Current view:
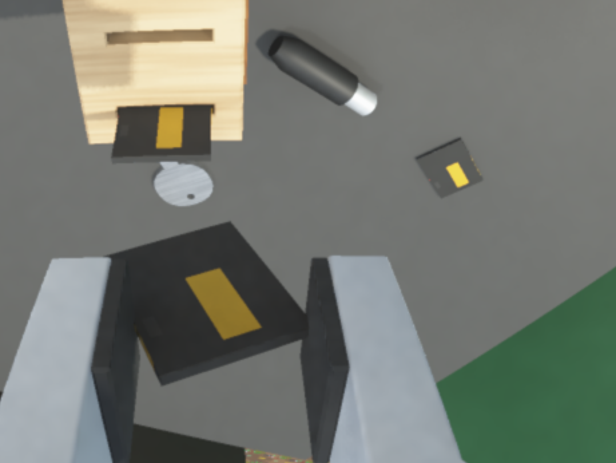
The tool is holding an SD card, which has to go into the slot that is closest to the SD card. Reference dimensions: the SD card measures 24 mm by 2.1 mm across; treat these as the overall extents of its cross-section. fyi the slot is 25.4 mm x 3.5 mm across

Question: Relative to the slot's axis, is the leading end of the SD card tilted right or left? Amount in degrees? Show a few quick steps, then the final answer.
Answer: Leading end at (168, 242)
30 mm back along its center line: (234, 347)
If it were straight, that would be at (160, 392)
The difference has a component of 68.1 px right
At about 6.73 px/mm, that's 68.1 / 6.73 = 10.1 mm
Its tail end leans asin(10.1 / 30) = 20° that way, so its leading end points left
=> Left, 20 degrees

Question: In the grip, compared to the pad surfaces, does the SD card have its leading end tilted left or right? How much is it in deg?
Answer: Left, 22 degrees

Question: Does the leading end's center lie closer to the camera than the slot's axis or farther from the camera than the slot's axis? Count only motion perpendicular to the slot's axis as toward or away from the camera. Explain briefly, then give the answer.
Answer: Leading end at (168, 242), slot at (159, 37)
Gap along the axis ≈ 60.4 mm
Pushed straight in, it lands at (180, 56)
Its miss has a component of 17.8 px farther from the camera
Scale that way ≈ 3.44 px/mm
Offset = 17.8 / 3.44 = 5.2 mm
=> Farther

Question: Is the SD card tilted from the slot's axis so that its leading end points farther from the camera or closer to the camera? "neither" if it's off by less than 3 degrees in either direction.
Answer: Farther
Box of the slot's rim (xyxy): [105, 29, 213, 45]
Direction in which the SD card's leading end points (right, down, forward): [-0.39, -0.61, 0.69]
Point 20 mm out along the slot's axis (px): (153, 84)
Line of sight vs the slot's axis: 31 degrees
